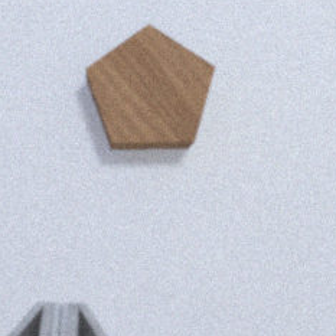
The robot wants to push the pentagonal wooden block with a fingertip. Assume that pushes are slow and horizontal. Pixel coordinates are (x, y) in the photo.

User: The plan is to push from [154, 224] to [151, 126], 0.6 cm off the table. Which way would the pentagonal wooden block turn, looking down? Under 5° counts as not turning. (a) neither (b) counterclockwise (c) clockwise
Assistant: a
